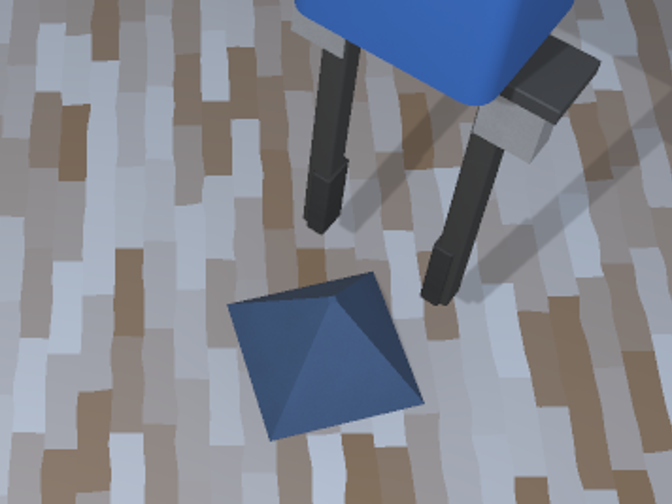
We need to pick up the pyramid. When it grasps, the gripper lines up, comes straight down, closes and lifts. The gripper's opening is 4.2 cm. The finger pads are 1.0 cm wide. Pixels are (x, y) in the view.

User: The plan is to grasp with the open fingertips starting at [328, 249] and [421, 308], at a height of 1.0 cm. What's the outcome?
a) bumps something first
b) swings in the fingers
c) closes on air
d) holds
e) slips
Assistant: e
